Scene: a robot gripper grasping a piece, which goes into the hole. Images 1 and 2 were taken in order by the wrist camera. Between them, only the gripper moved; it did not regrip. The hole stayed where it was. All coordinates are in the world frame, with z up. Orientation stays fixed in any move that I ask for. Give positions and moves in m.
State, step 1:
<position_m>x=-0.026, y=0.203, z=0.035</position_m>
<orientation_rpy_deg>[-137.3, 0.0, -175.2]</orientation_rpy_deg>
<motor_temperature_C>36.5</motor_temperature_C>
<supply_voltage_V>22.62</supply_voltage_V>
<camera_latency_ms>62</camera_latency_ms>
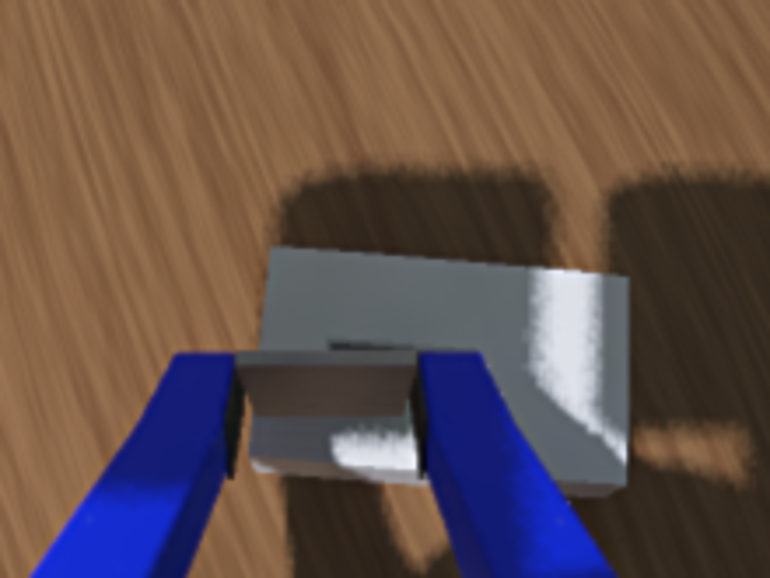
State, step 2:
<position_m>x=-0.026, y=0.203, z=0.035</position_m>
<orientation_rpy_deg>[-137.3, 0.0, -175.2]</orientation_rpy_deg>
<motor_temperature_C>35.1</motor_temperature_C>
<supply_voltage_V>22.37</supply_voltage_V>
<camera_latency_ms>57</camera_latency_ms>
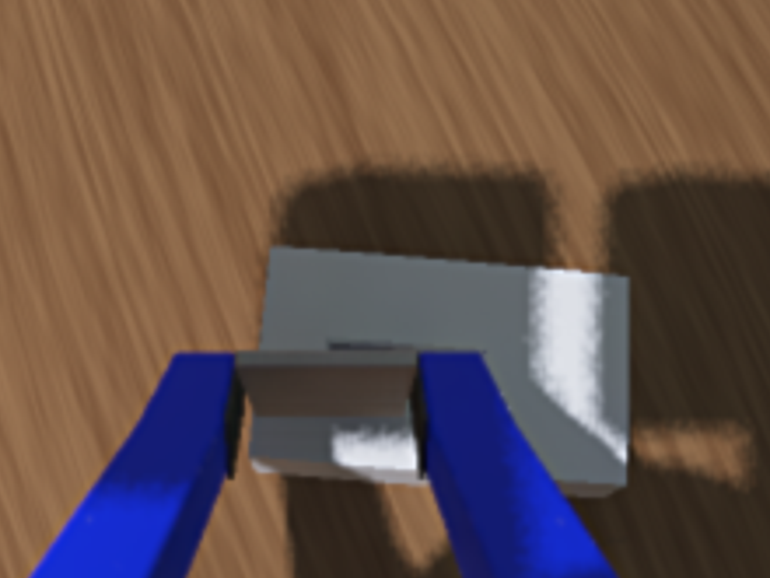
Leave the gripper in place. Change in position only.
x=0.000, y=0.000, z=0.000
